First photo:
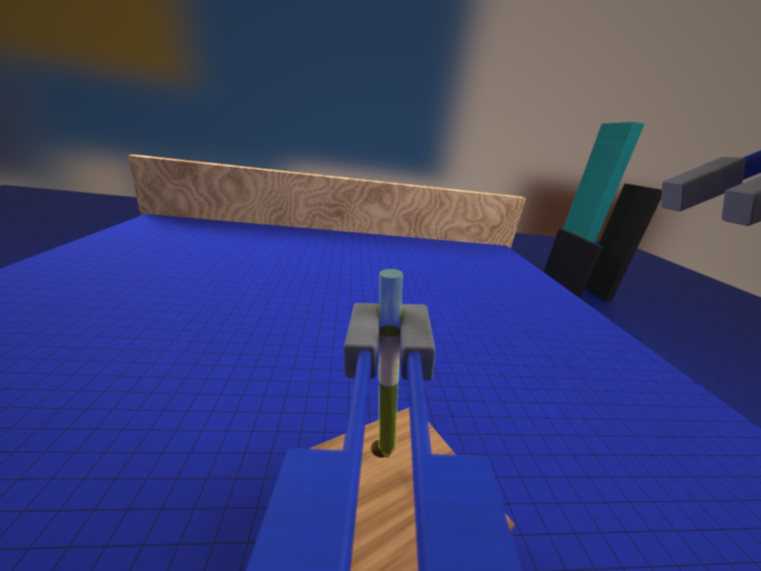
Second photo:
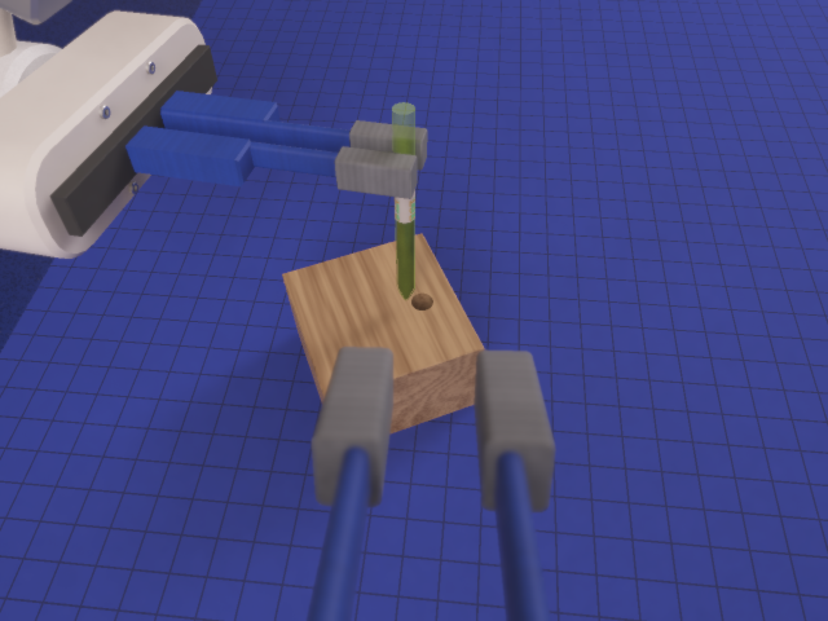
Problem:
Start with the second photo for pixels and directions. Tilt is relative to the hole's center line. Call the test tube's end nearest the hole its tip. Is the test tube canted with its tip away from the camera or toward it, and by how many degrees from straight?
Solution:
Tip toward the camera, 6°
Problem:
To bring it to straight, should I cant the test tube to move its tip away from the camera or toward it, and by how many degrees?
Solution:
Tip away from the camera, 6°
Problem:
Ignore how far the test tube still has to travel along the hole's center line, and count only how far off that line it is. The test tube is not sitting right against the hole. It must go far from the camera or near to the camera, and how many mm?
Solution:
Far from the camera, by 1.2 mm.
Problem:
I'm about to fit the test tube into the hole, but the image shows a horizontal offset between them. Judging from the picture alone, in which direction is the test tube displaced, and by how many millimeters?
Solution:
Left, 7.2 mm.
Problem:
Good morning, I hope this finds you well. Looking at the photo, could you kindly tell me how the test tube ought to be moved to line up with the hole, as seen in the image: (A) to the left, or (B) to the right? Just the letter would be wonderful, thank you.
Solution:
B
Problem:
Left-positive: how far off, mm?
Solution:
7.2 mm
